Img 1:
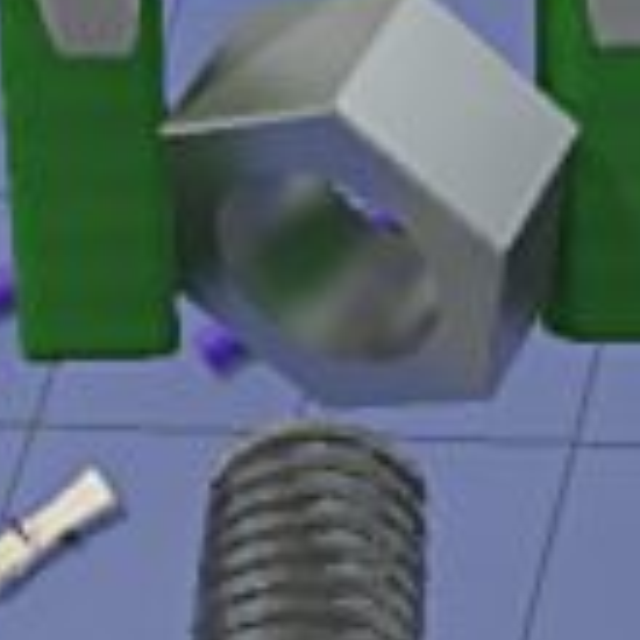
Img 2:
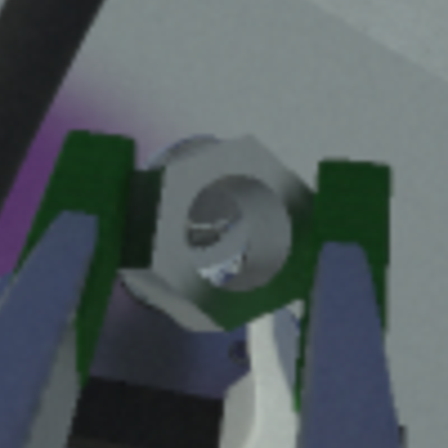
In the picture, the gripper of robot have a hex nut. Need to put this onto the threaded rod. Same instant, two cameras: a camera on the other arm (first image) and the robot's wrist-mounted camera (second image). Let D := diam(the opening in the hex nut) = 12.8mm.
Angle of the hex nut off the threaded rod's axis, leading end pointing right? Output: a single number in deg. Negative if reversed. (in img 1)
-21
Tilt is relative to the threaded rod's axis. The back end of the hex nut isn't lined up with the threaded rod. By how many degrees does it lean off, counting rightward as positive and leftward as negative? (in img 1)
+21°
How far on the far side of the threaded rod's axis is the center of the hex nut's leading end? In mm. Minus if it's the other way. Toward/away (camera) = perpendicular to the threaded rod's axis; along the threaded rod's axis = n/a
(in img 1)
-8.0
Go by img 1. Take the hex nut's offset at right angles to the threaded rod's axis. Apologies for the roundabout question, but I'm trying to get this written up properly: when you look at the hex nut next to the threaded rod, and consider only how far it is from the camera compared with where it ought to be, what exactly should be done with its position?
Move it farther from the camera
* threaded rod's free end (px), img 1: [319, 490]
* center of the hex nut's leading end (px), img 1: [326, 271]
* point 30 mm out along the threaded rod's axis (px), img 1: [348, 112]
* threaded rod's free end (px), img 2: [203, 181]
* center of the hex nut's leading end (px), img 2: [198, 235]
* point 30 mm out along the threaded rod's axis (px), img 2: [226, 130]
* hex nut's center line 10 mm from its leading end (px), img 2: [238, 232]
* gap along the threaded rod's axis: 8.1 mm
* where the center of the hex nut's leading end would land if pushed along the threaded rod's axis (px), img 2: [194, 244]
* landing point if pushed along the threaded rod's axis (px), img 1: [318, 383]
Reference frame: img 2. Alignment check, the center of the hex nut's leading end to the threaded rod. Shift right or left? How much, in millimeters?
right, 0.9 mm
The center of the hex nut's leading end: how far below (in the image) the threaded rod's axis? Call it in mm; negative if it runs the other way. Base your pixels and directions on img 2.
7.9
